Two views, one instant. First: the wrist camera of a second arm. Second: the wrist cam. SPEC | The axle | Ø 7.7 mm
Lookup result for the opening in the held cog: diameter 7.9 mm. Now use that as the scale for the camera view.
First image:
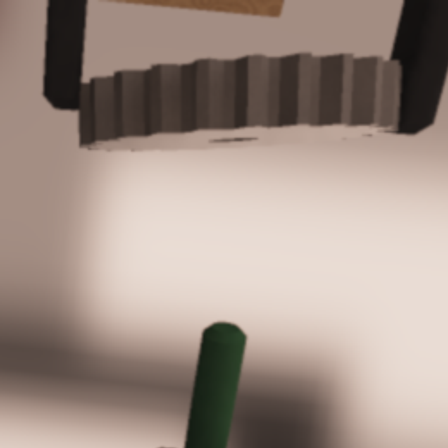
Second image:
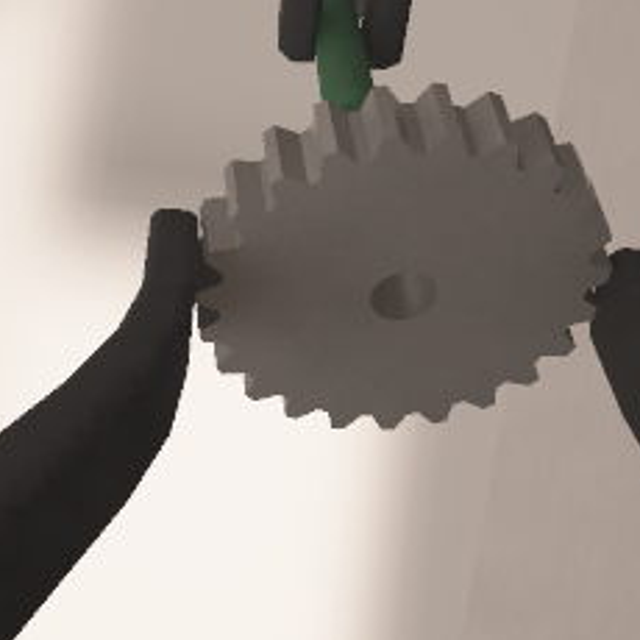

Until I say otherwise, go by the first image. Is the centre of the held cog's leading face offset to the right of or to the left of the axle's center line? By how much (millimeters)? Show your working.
Leading end at [233, 139], axle at [225, 327]
Gap along the axis ≈ 29.6 mm
Pushed straight on, it lands at [204, 317]
Its miss has a component of 22.5 px to the left
Scale that way ≈ 5.89 px/mm
Offset = 22.5 / 5.89 = 3.8 mm
Answer: left, 3.8 mm
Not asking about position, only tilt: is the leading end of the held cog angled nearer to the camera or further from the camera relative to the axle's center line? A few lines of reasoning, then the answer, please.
If it were straight, the held cog would be seen about 79° from end-on
It's seen about 93° from end-on
Its back end leans 93 - 79 = 14° further from the camera, so its leading end points nearer to the camera
Answer: nearer
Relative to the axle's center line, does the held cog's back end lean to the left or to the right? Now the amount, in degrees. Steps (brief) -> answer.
Leading end at [233, 139]
10 mm back along its center line: [233, 70]
If it were straight, that would be at [244, 70]
The difference has a component of 10.3 px to the left
At about 6.66 px/mm, that's 10.3 / 6.66 = 1.5 mm
Its back end leans asin(1.5 / 10) = 9° that way, so its leading end points to the right
Answer: left, 9 degrees
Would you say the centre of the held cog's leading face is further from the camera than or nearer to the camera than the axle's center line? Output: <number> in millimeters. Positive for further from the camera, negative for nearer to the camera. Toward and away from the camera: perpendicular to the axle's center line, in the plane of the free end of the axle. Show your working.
The first image: leading end at [233, 139], axle at [225, 327]
The second image: leading end at [391, 244], axle at [352, 118]
Let g be the gap along the axis, d the offset away from the first image's camera, and s the offset to the right in the first image
s ≈ -3.8 mm
In the first image it looks 28.7 mm out along the axis: 0.93 g + 0.38 d = 28.7
In the second image it looks 15.6 mm out along the axis: 0.39 g + 0.83 d - 0.41 s = 15.6
Solving: g = 29.6 mm, d = 3.0 mm
Answer: 3.0
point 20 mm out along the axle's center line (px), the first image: [246, 209]
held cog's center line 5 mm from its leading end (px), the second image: [398, 274]
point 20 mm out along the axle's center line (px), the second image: [363, 180]
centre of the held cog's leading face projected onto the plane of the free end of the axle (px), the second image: [372, 146]
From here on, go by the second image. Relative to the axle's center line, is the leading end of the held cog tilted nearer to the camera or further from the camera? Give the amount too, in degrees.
nearer, 17 degrees
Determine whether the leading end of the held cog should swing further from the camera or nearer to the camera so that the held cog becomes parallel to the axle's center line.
further
